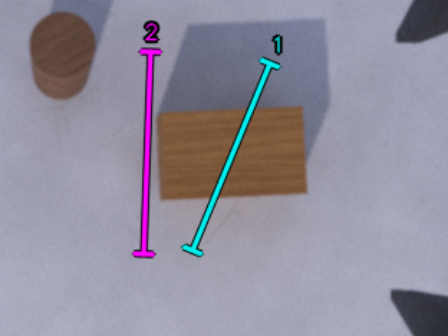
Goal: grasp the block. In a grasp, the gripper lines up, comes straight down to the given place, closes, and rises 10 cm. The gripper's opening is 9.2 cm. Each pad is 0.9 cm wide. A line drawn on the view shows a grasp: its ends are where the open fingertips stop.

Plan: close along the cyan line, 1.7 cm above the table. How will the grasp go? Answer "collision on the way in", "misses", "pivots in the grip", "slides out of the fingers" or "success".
success
